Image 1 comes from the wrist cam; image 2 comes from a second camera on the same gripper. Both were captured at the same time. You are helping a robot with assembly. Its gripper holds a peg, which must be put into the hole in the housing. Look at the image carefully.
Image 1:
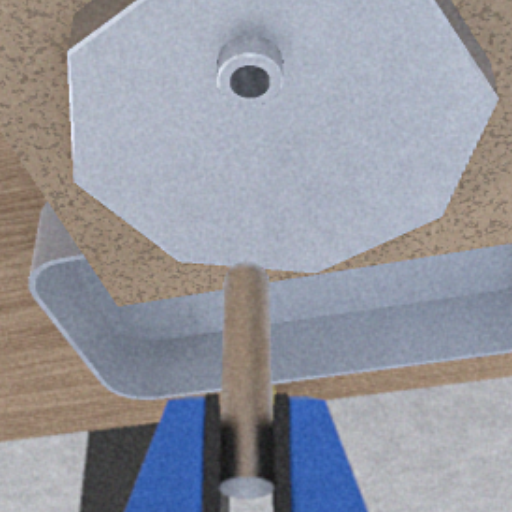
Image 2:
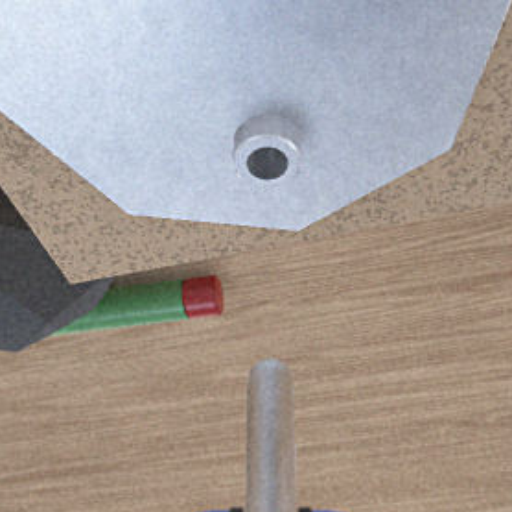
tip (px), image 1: (246, 266)
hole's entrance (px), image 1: (249, 82)
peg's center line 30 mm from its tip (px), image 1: (246, 449)
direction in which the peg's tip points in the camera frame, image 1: [0.00, -0.84, 0.55]
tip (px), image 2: (270, 363)
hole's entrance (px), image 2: (267, 163)
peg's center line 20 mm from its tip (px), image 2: (270, 486)
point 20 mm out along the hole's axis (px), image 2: (267, 254)
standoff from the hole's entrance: 40.8 mm
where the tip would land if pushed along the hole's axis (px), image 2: (270, 163)
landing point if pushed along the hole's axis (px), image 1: (246, 82)
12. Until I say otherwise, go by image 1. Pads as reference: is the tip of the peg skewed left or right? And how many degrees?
0 degrees
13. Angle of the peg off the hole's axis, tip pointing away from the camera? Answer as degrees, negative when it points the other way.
0
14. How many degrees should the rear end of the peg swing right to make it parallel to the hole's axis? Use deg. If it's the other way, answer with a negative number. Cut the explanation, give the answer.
0
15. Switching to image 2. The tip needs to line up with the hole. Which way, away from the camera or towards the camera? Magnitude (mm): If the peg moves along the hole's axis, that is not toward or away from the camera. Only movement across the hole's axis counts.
away, 0.1 mm
